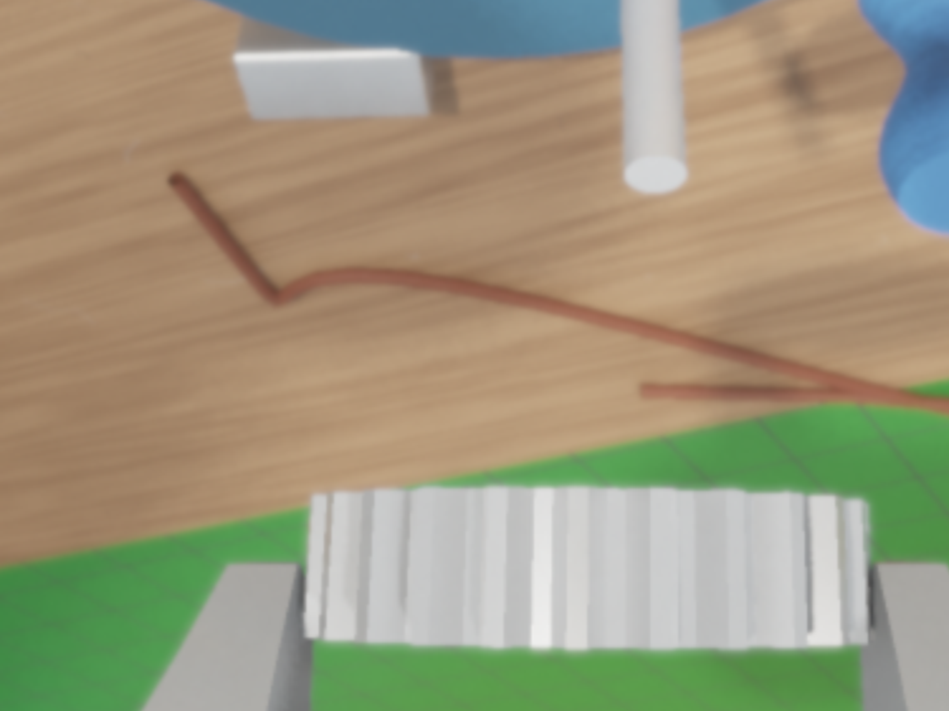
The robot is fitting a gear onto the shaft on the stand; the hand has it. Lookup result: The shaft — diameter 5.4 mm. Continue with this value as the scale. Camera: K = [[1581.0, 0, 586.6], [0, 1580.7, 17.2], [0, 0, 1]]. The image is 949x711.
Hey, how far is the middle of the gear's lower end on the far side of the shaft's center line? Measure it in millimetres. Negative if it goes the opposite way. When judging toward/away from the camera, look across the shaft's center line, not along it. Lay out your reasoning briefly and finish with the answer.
Leading end at [588, 501], shaft at [655, 174]
Gap along the axis ≈ 33.2 mm
Pushed straight on, it lands at [588, 119]
Its miss has a component of 56.6 px to the near side
Scale that way ≈ 7.06 px/mm
Offset = 56.6 / 7.06 = 8.0 mm
=> -8.0
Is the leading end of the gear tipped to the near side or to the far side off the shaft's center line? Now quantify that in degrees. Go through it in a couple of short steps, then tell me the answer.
If it were straight, the gear would be seen about 66° from end-on
It's seen about 87° from end-on
Its rear end leans 87 - 66 = 21° to the far side, so its leading end points to the near side
=> 21° to the near side
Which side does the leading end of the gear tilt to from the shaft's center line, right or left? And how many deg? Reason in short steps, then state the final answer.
Leading end at [588, 501]
10 mm back along its center line: [587, 658]
If it were straight, that would be at [588, 649]
The difference has a component of 3.0 px left
At about 15.21 px/mm, that's 3.0 / 15.21 = 0.2 mm
Its rear end leans asin(0.2 / 10) = 1° that way, so its leading end points right
=> 1° right
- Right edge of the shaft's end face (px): [686, 174]
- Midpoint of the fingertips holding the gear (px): [587, 582]
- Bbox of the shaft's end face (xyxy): [624, 156, 686, 192]
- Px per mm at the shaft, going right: 11.6
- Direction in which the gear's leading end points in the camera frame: [0.01, -0.94, 0.33]
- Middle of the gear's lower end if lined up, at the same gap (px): [668, 548]
